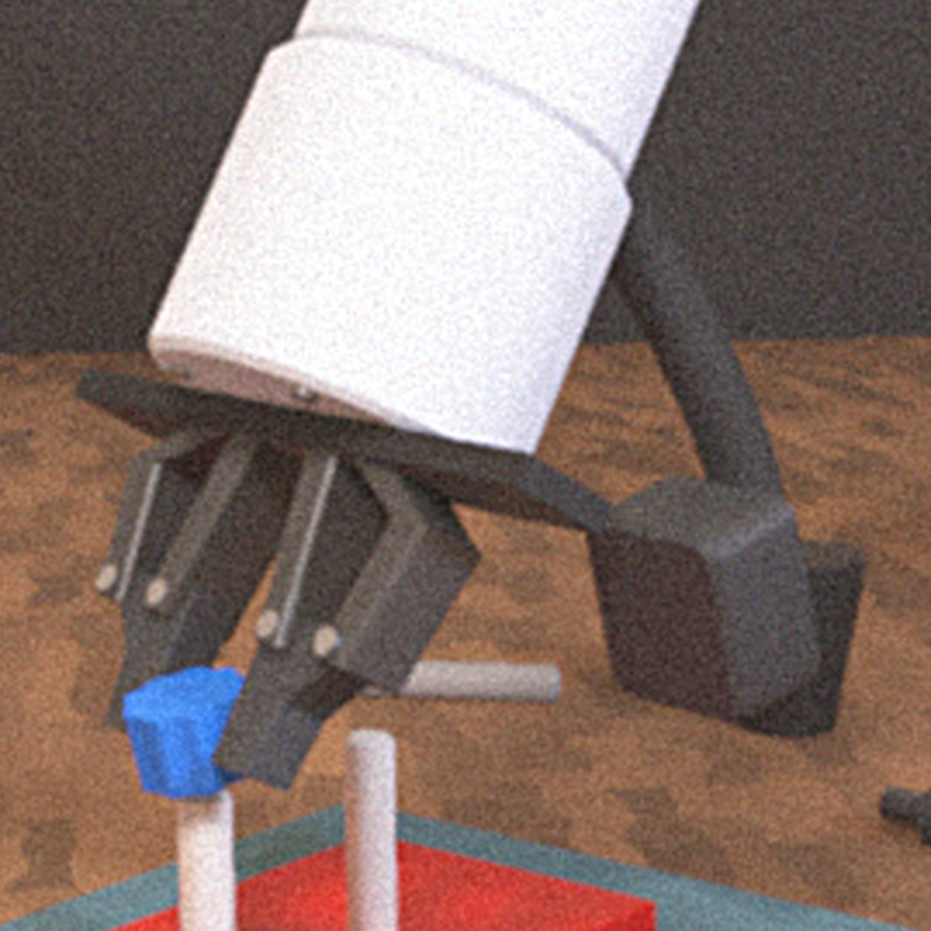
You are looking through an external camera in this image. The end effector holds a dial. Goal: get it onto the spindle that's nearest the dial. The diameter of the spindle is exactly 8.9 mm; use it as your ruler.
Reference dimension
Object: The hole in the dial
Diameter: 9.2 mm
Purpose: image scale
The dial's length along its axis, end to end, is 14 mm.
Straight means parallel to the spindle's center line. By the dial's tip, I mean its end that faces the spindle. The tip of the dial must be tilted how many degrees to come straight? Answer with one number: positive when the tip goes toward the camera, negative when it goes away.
+7.2°
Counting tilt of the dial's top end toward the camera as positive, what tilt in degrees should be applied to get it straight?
-7.2°
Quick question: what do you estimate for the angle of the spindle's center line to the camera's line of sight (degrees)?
73.5°
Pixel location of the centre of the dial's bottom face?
(203, 770)
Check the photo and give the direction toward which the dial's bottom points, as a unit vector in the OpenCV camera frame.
[0.18, 0.91, 0.37]
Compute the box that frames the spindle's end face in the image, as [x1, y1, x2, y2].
[184, 784, 223, 795]
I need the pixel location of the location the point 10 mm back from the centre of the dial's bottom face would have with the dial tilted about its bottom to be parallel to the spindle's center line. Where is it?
(202, 712)
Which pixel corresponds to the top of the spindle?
(203, 789)
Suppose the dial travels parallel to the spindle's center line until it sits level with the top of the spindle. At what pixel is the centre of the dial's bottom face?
(204, 789)
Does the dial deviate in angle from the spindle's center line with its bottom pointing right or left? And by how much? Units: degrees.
right, 11.0°
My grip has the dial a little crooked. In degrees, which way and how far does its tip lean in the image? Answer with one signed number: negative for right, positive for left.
-11.0°
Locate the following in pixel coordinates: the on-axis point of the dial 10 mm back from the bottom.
(190, 716)
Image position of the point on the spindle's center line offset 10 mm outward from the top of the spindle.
(202, 731)
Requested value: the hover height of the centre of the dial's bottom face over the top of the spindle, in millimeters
3.3 mm
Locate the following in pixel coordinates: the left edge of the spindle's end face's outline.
(184, 790)
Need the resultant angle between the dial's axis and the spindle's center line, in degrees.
13.1°
